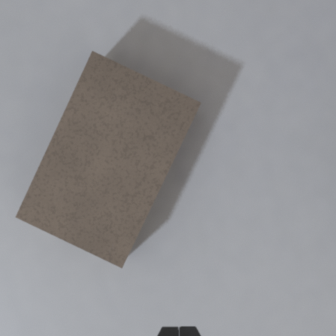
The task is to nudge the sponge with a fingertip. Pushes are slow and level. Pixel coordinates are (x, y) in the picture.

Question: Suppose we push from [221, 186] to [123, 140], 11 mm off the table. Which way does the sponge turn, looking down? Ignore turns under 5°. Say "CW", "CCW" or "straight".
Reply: CCW

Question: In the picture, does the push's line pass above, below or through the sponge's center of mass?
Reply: Above it

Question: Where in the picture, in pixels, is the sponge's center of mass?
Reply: [110, 160]
